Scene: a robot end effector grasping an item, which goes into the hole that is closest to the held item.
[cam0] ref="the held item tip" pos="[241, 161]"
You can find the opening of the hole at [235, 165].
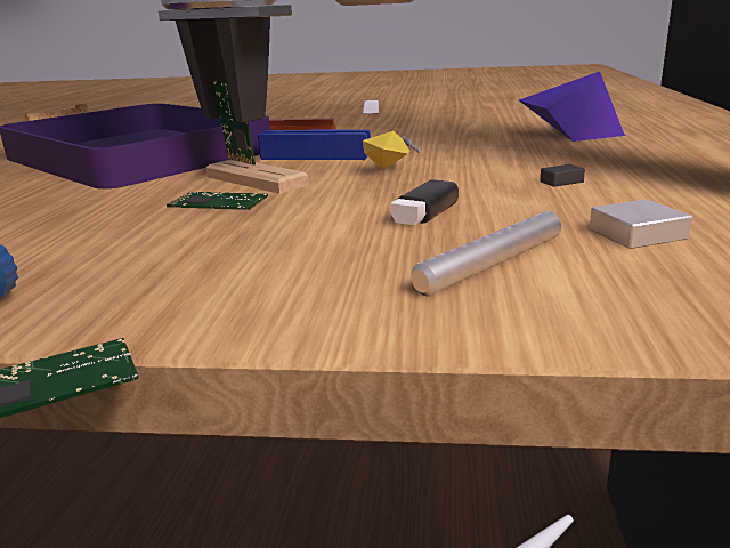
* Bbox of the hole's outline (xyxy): [222, 162, 250, 168]
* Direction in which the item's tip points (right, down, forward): [0.07, 0.87, 0.48]
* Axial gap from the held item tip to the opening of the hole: 2.3 mm
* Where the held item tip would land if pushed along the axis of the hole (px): [242, 165]
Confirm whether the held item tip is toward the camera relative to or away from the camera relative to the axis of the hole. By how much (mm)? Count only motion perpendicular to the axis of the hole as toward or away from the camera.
Unclear from this view: somewhere between 12.0 mm toward and 3.0 mm away. A closer look or another angle would help.
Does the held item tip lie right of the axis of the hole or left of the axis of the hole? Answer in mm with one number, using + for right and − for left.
4.1
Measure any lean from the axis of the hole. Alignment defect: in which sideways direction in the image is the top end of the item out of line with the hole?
Left
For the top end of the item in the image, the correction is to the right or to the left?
right
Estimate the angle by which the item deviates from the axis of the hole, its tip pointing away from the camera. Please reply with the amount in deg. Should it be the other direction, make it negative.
6
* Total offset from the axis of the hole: 4.3 mm
